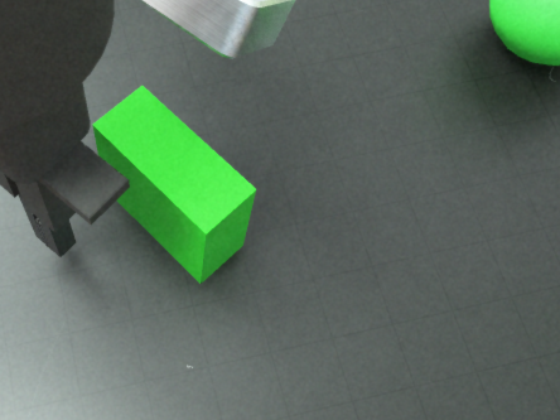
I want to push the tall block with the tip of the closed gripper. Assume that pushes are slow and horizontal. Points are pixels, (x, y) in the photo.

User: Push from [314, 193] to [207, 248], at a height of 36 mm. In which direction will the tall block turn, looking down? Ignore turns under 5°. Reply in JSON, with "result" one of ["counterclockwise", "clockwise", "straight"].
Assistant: {"result": "clockwise"}

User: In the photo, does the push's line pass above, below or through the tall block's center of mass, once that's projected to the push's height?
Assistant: Below it

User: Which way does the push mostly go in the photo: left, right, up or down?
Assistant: left
